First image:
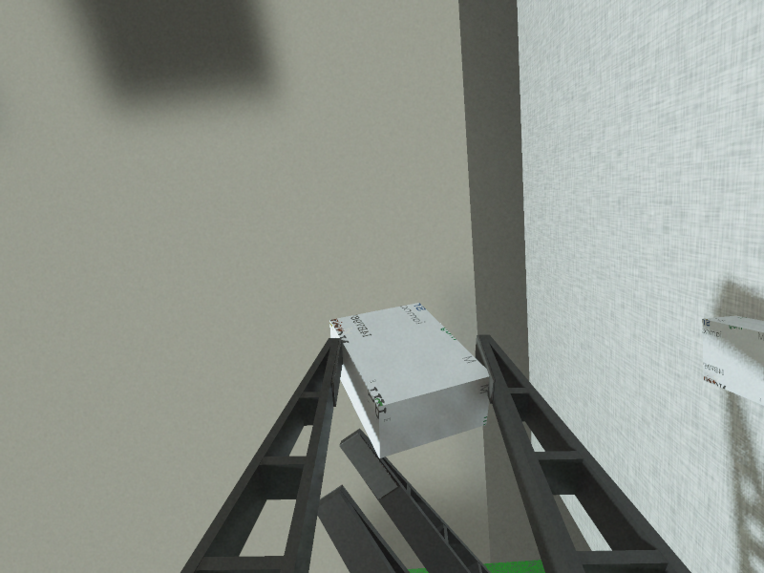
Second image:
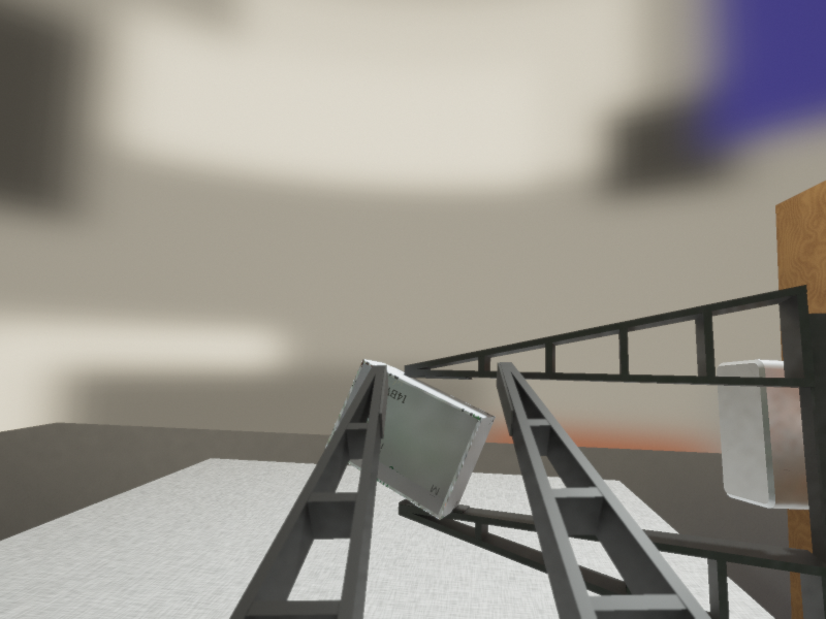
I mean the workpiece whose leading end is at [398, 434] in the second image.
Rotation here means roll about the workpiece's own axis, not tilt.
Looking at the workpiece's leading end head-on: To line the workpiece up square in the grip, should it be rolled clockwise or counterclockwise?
Counterclockwise
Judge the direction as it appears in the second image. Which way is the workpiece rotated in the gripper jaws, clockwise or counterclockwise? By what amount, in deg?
22.0 degrees clockwise
